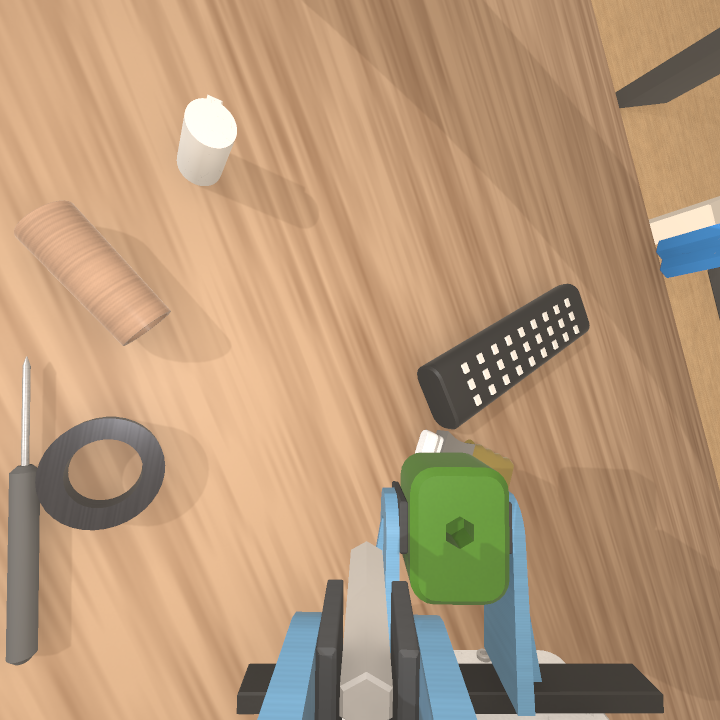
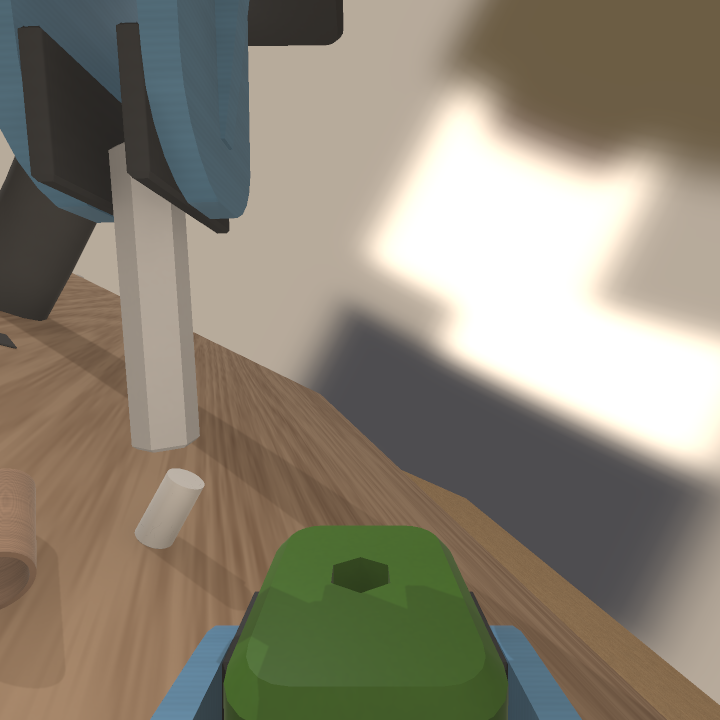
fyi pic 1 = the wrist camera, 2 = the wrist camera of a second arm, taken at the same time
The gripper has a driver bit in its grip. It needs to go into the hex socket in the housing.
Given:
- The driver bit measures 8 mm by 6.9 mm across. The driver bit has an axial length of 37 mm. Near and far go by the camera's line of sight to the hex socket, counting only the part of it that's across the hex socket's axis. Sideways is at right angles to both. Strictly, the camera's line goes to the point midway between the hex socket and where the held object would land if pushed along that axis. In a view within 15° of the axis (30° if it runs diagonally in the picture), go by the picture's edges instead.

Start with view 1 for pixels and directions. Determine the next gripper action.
Swing the driver bit's back end 3 degrees to the right and 3 degrees toward the viewer, pivoting on its tip. Shift the driver bit 23 mm to the right and 10 mm away from the viewer. Then slide it straight in.
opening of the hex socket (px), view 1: [459, 532]
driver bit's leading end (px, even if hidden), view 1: [366, 557]
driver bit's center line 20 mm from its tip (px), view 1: [366, 618]
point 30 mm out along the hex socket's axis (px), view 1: [502, 593]
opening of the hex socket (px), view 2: [360, 573]
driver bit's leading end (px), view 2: [167, 444]
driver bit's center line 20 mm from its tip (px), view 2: [156, 289]
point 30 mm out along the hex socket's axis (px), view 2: [360, 340]
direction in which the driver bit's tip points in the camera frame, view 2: [0.03, 1.00, 0.08]
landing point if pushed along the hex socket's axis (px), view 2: [167, 571]
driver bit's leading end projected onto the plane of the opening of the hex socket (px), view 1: [364, 529]
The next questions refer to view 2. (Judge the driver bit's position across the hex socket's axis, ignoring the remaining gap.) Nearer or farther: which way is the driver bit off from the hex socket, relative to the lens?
Farther
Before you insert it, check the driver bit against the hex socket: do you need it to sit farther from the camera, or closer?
Closer
